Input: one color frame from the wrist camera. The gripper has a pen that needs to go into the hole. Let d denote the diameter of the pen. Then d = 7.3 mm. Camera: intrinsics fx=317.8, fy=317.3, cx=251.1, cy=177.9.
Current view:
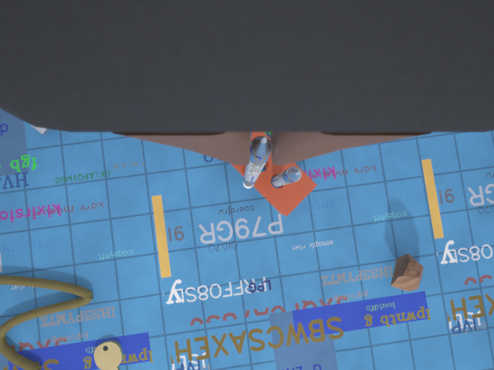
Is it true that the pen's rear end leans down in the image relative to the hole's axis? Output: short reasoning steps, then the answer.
Bottom at (248, 183)
50 mm back along its center line: (252, 173)
If it were straight, that would be at (249, 178)
The difference has a component of 5.9 px up in the image
At about 1.96 px/mm, that's 5.9 / 1.96 = 3.0 mm
Its rear end leans asin(3.0 / 50) = 3° that way, so its bottom points down in the image
Answer: no
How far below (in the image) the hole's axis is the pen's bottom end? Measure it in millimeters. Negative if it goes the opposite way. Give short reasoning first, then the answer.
Bottom at (248, 183), hole at (261, 164)
Gap along the axis ≈ 3.1 mm
Pushed straight in, it lands at (248, 183)
Its miss has a component of 18.7 px down in the image
Scale that way ≈ 1.47 px/mm
Offset = 18.7 / 1.47 = 12.7 mm
Answer: 12.7
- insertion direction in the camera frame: [-0.03, 0.06, 1.00]
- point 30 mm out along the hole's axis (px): (264, 159)
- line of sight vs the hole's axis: 7 deg
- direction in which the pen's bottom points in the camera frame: [-0.05, 0.12, 0.99]
